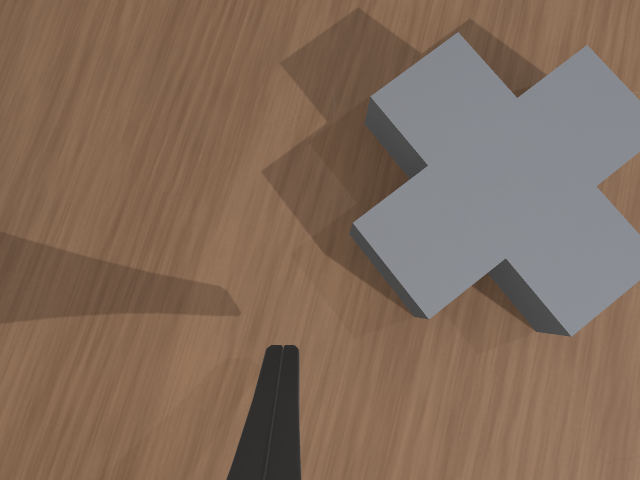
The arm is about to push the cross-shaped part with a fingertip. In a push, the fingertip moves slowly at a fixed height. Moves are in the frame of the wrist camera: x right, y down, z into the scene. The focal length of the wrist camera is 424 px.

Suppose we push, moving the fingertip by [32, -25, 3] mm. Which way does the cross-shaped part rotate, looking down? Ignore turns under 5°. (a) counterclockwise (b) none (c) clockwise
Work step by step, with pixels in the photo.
The push goes from [283, 351] to [419, 244].
In the photo, it goes mostly right.
The center of mass is at [498, 185]. Projected to the push's height, it's at [503, 181].
The push's line passes through the center of mass.
Pushing right, through the center of mass, slides it with almost no turn.
Answer: b

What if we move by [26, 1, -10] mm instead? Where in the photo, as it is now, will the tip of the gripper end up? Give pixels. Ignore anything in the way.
[404, 370]

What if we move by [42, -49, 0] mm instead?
[462, 142]
